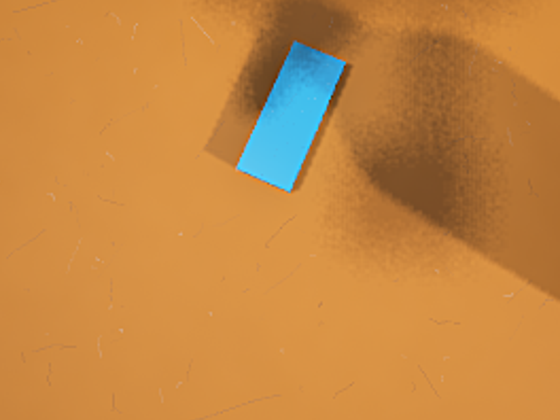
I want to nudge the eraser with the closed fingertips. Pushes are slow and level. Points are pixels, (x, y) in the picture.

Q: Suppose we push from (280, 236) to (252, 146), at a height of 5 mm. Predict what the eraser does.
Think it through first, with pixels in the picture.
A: In the picture, it goes mostly up.
The center of mass is at (292, 117).
The push's line passes left of the center of mass.
Pushing up, left of the center of mass, turns it clockwise.
Answer: It slides, and turns clockwise by about 20° (seen from above).
